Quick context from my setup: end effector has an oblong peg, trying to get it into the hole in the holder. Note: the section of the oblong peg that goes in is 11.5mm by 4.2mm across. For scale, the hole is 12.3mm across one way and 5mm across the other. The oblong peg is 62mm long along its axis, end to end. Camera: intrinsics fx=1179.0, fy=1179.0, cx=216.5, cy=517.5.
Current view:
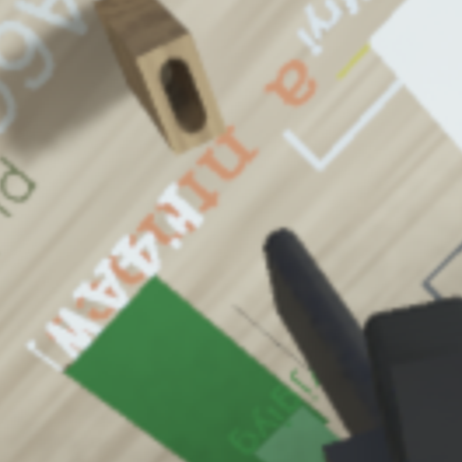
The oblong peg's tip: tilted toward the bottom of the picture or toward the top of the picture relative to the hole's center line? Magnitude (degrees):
1° up
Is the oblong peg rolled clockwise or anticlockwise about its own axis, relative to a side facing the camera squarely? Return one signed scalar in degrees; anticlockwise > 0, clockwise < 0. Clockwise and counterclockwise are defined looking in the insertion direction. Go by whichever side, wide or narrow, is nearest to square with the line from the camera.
-19
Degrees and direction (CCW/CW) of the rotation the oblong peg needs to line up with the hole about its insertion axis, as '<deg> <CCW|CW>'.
8 CCW
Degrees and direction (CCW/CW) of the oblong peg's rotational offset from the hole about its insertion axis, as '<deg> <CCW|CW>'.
8 CW
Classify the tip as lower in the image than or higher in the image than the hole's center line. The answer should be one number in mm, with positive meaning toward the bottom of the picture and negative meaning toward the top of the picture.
+3.0
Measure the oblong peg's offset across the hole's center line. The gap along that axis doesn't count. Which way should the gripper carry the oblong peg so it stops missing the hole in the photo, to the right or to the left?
It should carry it to the right.
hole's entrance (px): x=183, y=96
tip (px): x=287, y=275
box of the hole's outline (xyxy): [158, 57, 207, 133]
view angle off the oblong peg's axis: 29°
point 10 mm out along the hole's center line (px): x=197, y=114
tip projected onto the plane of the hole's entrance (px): x=171, y=117
